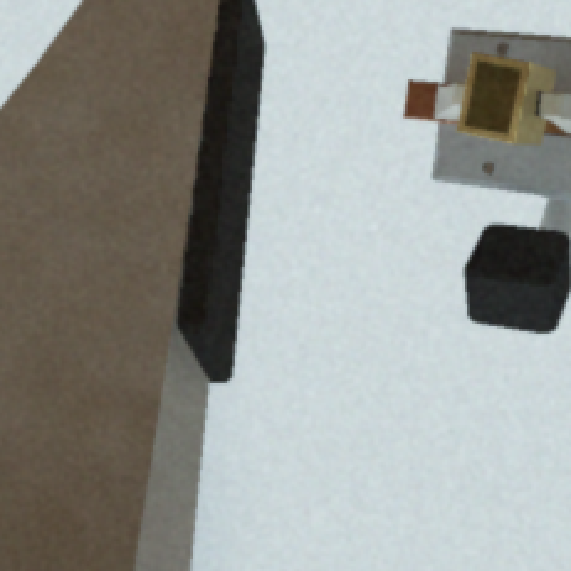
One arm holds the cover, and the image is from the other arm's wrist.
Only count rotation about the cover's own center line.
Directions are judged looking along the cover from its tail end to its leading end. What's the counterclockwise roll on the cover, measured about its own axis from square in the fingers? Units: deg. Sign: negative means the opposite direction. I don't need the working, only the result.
5
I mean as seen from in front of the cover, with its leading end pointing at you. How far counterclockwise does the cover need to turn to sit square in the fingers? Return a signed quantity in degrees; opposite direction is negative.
5
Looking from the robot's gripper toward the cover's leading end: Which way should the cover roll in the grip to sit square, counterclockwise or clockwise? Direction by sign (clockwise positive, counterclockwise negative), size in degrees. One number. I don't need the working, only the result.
5
